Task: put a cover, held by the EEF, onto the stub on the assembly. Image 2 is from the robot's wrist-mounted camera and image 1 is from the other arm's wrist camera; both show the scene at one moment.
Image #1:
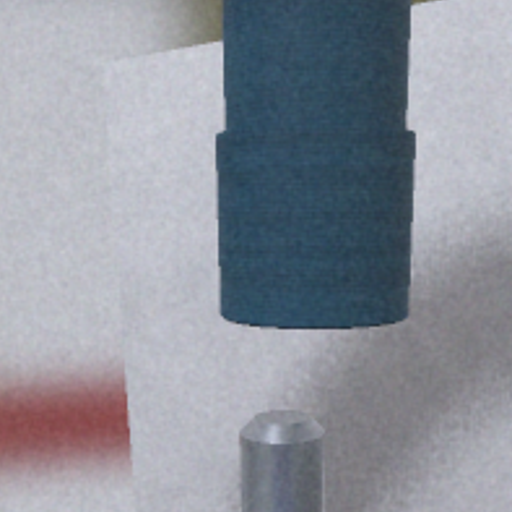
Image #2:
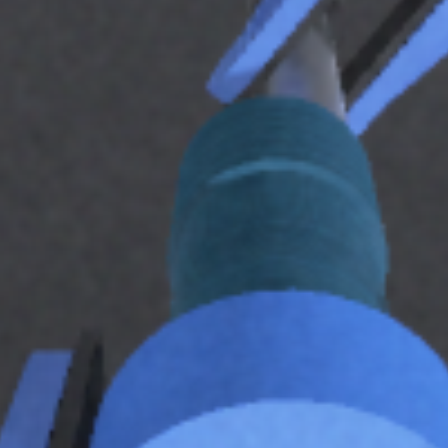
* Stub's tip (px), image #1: [282, 416]
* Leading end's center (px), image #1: [314, 316]
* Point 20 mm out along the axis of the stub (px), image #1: [281, 225]
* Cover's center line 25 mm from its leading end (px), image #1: [315, 60]
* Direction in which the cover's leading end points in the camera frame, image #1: [0.00, 0.96, 0.28]
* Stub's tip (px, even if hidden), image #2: [310, 153]
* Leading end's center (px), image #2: [274, 186]
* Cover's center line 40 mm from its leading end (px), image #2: [281, 389]
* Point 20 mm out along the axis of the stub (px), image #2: [318, 227]
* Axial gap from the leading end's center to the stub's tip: 10.6 mm
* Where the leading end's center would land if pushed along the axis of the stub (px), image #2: [273, 149]
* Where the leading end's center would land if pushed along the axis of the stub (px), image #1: [313, 411]
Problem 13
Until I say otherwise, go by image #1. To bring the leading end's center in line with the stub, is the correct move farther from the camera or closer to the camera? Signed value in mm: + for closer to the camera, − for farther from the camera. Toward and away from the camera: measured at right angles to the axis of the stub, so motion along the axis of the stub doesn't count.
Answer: 2.3
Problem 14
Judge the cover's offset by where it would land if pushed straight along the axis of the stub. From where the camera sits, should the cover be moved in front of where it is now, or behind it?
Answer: in front
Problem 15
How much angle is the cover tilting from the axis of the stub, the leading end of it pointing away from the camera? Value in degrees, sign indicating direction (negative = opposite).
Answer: 0
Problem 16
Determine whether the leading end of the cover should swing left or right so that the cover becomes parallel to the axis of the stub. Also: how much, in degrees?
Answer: 0 degrees
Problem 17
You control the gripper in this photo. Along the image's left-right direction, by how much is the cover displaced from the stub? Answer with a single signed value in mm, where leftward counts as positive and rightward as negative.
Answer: -3.5 mm
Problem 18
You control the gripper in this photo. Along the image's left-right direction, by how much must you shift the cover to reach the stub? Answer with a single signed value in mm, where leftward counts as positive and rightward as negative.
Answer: +3.5 mm
